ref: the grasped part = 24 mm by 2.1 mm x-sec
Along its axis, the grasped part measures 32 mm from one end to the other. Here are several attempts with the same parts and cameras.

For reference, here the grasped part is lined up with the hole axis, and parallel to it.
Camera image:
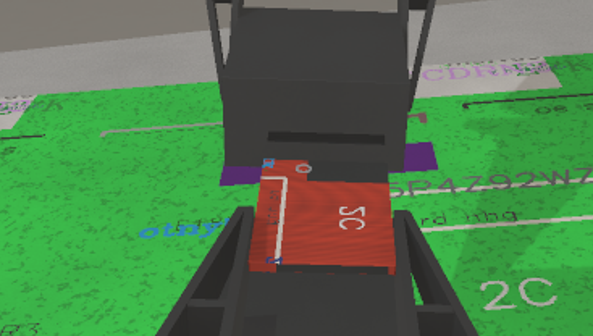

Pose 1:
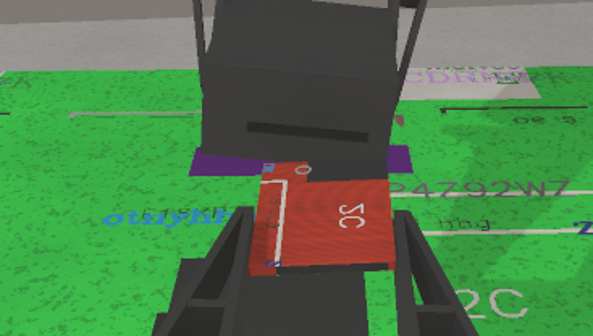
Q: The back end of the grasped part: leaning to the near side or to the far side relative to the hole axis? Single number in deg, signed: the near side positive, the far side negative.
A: 0
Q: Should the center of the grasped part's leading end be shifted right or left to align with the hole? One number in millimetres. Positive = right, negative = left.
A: -4
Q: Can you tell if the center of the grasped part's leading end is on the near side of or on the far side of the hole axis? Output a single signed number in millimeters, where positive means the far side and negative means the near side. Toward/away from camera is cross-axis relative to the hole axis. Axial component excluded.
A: +4
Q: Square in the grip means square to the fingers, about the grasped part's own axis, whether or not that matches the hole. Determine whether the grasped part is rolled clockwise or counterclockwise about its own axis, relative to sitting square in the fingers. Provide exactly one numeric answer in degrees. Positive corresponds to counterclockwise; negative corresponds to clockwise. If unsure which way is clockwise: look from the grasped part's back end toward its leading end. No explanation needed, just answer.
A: +5

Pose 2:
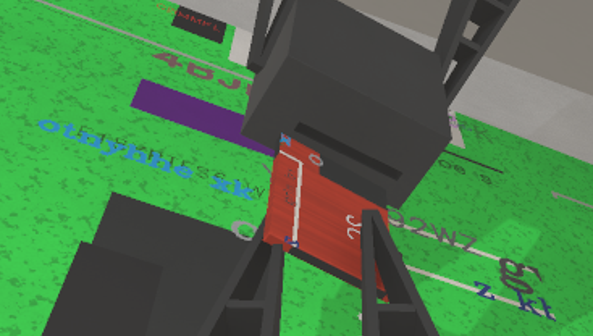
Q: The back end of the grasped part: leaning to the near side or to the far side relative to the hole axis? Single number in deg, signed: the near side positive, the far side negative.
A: +2
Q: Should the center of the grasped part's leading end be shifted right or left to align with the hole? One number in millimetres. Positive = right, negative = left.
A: +3
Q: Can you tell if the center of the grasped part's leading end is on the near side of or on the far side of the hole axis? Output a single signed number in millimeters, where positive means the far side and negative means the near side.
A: -2
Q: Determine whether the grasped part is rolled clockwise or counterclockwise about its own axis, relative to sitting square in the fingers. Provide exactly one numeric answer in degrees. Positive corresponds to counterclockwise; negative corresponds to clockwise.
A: -31

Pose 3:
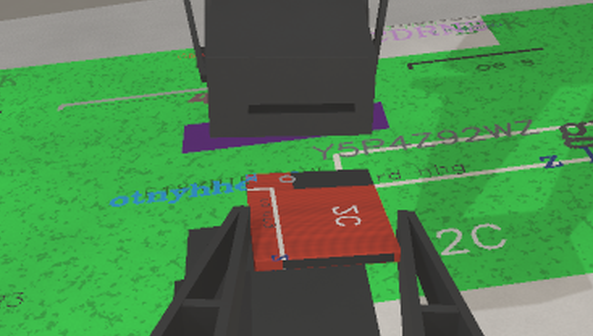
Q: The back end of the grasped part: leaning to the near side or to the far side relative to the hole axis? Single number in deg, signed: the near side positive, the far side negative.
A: +9
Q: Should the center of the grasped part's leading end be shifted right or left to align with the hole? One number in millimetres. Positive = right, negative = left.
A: 0
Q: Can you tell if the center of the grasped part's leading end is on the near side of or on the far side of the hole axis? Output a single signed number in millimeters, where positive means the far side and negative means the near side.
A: -3
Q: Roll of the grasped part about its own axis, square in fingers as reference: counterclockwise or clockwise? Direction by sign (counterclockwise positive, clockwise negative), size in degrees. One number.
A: +1

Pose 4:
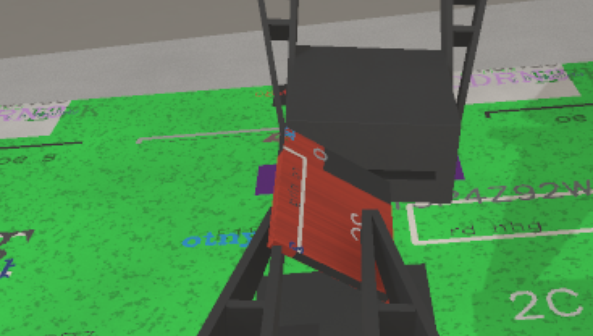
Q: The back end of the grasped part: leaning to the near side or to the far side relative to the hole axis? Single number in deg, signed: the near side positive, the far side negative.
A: -3
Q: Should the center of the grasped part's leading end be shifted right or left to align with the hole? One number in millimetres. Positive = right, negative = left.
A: +9
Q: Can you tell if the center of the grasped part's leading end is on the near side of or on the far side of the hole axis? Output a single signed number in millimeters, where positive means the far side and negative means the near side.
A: -17
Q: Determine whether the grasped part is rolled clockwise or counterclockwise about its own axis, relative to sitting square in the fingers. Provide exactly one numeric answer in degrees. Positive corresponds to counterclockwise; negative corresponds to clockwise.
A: -31

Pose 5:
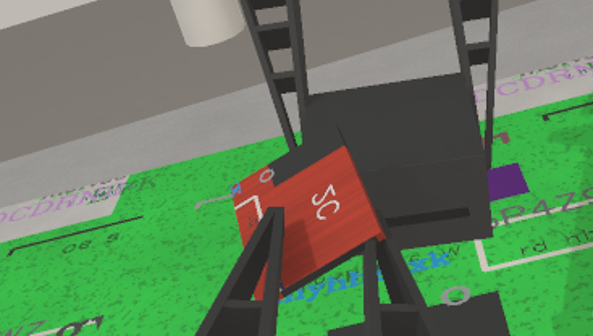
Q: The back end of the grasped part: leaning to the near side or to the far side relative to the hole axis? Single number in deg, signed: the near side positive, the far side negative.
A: -6
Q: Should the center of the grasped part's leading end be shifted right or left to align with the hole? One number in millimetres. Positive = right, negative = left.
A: +25
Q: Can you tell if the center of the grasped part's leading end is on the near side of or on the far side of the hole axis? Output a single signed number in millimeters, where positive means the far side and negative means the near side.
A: -17
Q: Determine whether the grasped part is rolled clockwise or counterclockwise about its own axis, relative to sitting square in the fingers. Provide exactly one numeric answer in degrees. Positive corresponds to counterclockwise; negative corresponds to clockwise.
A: +31

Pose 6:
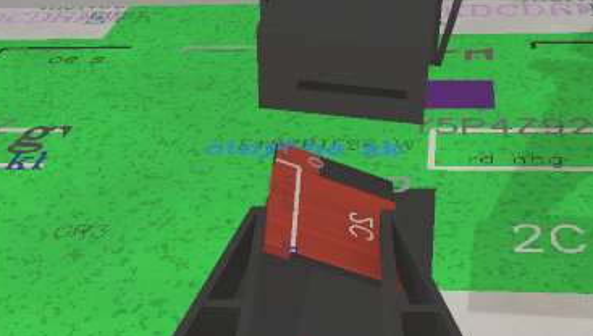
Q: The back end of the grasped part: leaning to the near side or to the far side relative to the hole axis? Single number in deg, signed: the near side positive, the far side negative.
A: +8
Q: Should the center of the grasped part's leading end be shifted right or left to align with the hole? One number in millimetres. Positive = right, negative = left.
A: 0
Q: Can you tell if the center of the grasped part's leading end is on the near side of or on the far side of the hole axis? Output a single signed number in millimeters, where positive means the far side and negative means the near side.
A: 0
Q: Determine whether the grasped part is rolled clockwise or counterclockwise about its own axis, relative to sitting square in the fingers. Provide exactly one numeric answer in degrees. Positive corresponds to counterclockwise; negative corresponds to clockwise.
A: -21

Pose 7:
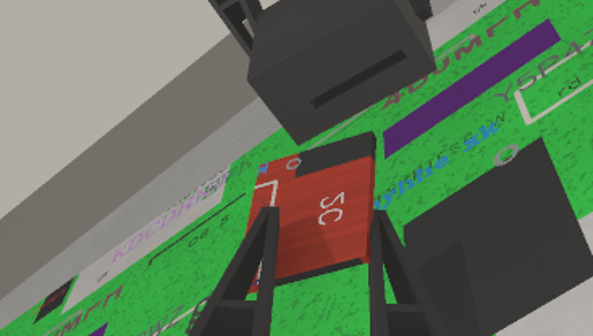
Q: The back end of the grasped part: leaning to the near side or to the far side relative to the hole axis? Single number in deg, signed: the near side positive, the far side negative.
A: -8
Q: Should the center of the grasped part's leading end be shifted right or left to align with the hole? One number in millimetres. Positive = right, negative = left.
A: +9
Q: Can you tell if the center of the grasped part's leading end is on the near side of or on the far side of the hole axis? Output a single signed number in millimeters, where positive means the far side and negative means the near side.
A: -1
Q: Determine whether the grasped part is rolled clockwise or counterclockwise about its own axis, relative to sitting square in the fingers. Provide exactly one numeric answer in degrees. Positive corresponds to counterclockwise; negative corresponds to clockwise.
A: +26
